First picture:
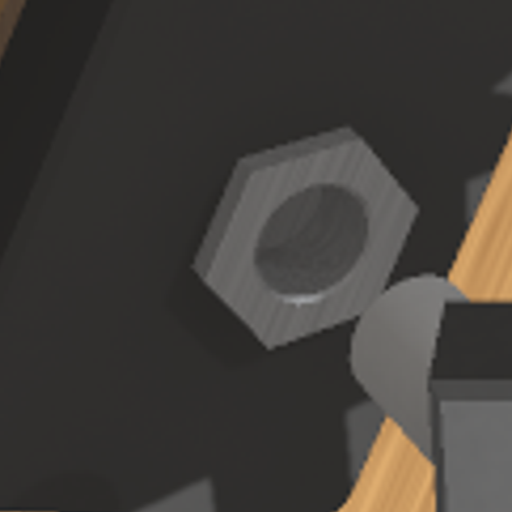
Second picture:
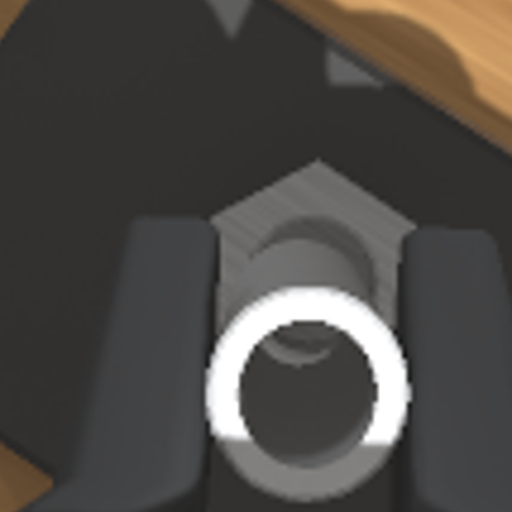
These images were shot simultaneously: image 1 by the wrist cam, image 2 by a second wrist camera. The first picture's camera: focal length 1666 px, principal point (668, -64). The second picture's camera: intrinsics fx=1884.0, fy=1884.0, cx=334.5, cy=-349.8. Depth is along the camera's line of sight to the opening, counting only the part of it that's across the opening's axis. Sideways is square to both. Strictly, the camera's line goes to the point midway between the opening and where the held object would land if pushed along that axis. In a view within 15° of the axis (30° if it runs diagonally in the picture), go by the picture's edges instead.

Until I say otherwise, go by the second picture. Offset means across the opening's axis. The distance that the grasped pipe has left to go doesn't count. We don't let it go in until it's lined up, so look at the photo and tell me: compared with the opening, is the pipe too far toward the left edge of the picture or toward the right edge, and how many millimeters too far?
Toward the left edge, 1.7 mm
